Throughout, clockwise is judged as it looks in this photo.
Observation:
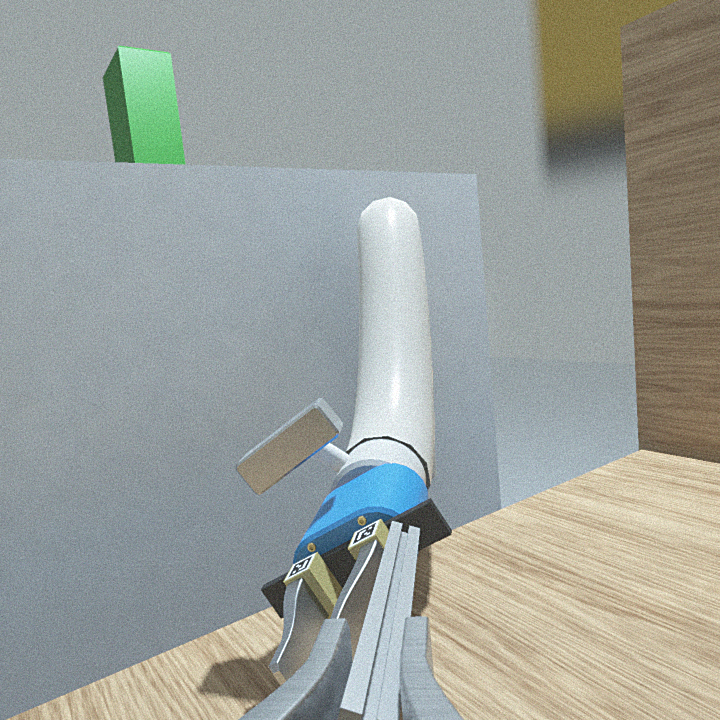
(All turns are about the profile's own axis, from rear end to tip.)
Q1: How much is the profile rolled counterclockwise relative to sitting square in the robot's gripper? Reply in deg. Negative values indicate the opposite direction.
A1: -18
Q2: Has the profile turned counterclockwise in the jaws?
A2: no
